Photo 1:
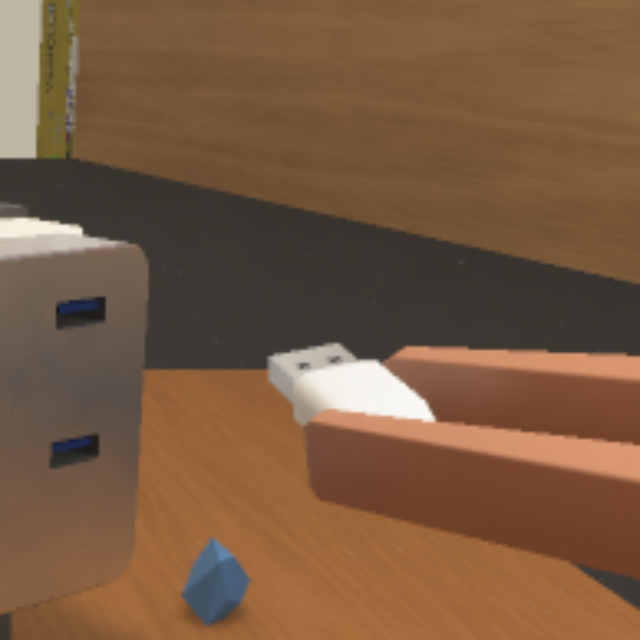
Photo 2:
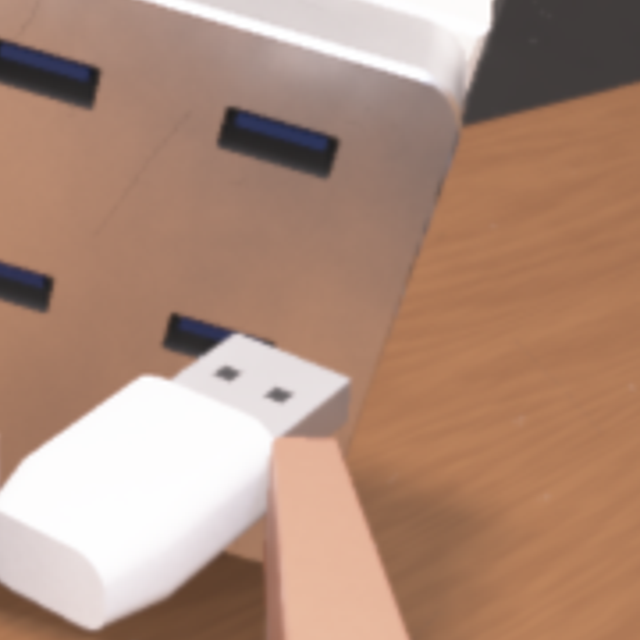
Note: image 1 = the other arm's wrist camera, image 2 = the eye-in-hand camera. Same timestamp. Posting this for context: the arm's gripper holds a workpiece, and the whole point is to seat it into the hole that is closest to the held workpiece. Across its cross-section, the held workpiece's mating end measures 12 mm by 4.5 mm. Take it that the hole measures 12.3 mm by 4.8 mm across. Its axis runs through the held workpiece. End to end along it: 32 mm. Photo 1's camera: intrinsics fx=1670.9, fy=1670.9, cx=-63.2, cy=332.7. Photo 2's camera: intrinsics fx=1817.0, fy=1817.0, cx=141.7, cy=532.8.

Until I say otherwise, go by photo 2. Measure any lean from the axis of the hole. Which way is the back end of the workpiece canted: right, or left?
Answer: It's canted left.

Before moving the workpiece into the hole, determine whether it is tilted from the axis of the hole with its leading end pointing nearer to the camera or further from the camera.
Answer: nearer

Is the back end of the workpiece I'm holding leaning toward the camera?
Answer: No.

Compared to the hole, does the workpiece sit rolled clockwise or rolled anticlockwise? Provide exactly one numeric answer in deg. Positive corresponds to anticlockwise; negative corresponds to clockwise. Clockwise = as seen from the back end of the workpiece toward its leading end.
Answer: 12

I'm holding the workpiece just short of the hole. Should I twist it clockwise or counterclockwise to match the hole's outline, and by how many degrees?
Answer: Clockwise, 12 degrees.

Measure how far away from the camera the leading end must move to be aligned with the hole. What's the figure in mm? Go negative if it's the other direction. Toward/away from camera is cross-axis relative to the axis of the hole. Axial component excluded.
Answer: -2.2
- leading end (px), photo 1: [303, 361]
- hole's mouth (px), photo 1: [81, 312]
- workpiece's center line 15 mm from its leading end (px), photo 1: [346, 399]
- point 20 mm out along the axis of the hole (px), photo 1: [167, 331]
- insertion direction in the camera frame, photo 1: [-0.66, -0.16, 0.74]
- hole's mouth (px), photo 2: [277, 142]
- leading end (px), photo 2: [292, 376]
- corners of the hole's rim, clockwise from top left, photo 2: [226, 104], [341, 138], [328, 180], [215, 147]
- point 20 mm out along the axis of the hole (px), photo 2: [252, 222]
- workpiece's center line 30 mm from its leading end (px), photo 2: [61, 553]
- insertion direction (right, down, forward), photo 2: [0.18, -0.55, 0.81]
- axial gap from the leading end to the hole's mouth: 42.3 mm
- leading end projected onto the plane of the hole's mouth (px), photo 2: [339, 179]
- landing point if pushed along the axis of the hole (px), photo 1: [109, 320]
